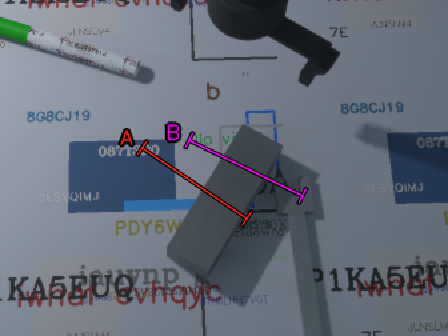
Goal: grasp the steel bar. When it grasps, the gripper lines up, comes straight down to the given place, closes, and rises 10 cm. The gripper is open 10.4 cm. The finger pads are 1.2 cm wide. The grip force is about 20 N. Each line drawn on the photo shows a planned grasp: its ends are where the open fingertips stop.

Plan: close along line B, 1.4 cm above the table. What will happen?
It swings in the fingers, since they grip too far from its center of mass.
